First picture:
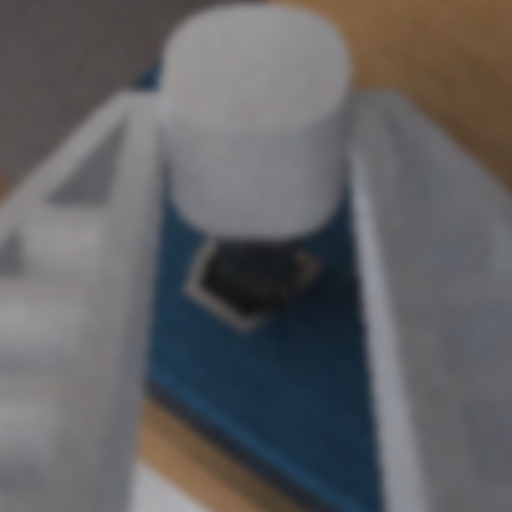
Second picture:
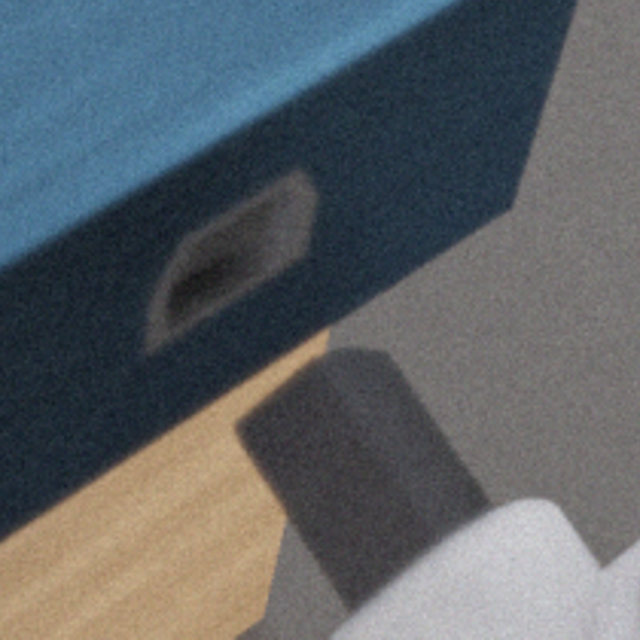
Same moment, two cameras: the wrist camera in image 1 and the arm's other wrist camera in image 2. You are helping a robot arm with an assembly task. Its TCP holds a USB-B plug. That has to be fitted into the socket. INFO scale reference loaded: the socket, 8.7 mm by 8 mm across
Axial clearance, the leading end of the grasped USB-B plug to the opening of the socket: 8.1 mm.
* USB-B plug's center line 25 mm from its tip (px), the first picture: [256, 99]
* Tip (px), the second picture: [300, 392]
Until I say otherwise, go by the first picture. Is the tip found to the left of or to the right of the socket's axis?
Right
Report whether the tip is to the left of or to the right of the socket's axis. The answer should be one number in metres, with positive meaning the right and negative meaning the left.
0.002
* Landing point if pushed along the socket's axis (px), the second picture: [207, 282]
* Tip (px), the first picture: [257, 239]
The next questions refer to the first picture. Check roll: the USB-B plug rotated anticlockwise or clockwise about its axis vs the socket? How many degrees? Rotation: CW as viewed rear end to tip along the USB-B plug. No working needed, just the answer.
Anticlockwise, 39°
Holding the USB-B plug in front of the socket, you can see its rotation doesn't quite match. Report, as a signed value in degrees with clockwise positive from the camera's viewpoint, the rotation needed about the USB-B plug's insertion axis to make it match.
+39 degrees
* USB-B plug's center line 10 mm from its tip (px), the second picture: [406, 551]
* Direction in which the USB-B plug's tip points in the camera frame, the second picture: [-0.58, -0.73, 0.37]
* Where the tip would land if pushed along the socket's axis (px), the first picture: [267, 272]
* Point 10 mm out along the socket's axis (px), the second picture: [350, 391]
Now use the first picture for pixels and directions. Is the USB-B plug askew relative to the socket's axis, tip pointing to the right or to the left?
Left
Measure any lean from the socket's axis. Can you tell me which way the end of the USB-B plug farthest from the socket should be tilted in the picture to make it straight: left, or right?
Left
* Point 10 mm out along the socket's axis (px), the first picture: [233, 232]
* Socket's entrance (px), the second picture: [234, 254]
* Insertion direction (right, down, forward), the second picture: [-0.66, -0.65, 0.39]
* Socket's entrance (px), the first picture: [246, 274]
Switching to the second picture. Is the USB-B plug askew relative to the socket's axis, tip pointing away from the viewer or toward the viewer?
Toward
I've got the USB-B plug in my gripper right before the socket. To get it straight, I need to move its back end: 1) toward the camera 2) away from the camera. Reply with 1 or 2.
1
